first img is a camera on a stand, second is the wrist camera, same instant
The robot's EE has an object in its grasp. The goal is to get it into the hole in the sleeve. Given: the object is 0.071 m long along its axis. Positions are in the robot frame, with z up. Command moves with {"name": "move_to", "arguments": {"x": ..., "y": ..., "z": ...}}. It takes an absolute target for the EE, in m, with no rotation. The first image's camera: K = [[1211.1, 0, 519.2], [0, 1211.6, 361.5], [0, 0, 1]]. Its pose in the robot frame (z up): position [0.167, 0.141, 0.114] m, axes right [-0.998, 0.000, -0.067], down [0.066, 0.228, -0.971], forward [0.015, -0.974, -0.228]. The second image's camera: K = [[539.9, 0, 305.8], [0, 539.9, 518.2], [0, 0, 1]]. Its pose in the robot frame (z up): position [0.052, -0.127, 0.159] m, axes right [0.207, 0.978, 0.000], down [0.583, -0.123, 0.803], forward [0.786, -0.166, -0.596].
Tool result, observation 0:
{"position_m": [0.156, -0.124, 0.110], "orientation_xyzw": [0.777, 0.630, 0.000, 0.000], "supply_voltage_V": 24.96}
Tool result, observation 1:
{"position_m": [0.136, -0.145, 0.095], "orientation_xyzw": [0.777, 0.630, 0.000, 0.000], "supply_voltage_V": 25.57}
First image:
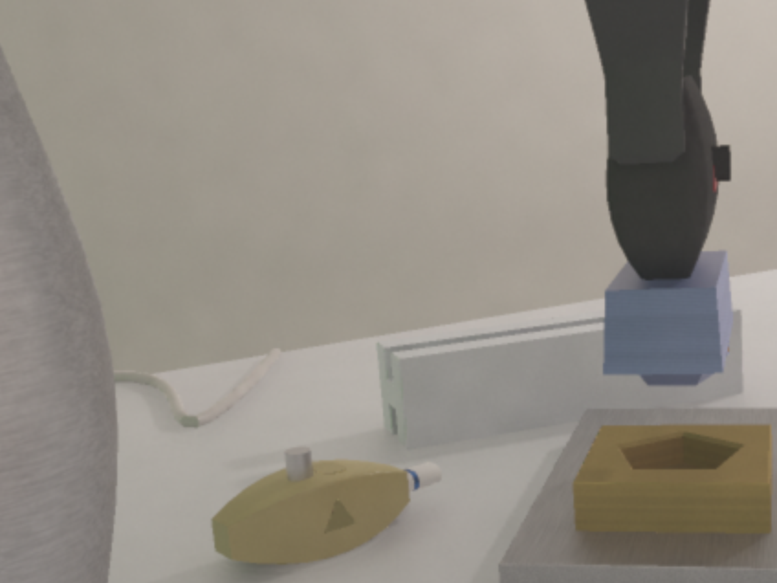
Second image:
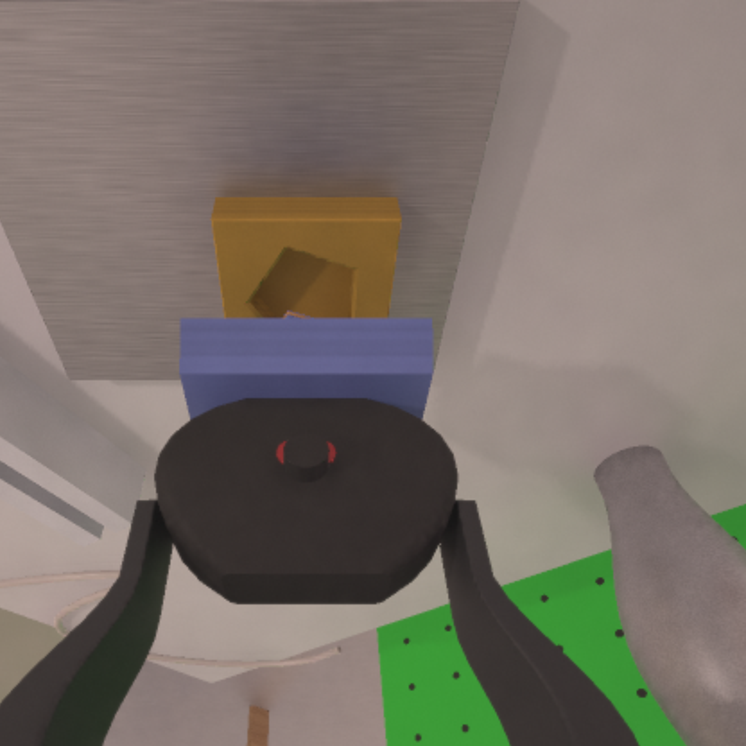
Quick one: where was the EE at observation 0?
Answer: [0.156, -0.124, 0.110]

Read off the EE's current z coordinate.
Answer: 0.095 m

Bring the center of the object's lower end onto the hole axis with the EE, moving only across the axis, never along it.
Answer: {"name": "move_to", "arguments": {"x": 0.136, "y": -0.145, "z": 0.095}}

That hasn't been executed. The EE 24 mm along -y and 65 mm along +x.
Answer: {"name": "move_to", "arguments": {"x": 0.201, "y": -0.169, "z": 0.095}}
